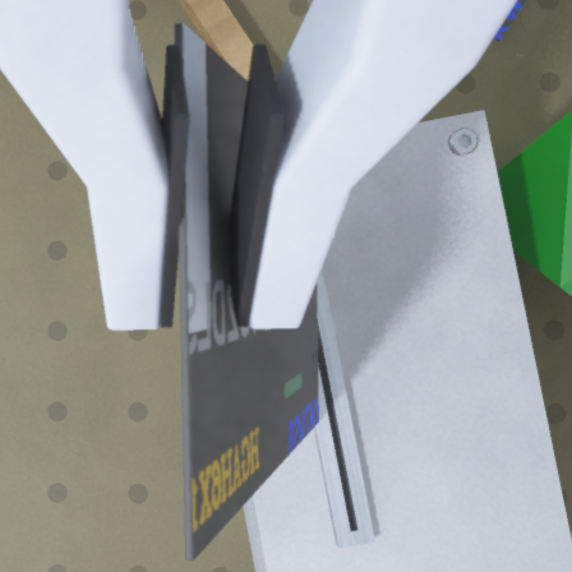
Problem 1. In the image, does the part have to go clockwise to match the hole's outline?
No.
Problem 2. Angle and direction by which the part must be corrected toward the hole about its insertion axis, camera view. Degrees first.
10° counterclockwise
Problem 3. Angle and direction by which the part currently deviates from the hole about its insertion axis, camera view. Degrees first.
10° clockwise
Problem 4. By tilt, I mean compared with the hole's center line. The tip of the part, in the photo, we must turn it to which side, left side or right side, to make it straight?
left
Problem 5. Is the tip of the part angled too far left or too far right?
Too far right
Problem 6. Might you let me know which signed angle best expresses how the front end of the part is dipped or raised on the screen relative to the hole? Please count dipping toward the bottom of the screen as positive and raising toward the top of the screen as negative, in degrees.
-4°
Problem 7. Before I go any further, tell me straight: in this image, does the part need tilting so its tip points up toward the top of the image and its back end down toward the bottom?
No
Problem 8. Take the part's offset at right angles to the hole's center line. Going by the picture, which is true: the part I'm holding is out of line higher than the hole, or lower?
higher
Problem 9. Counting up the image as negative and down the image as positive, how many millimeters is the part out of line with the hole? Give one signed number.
-21.0 mm
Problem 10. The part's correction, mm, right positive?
2.6 mm
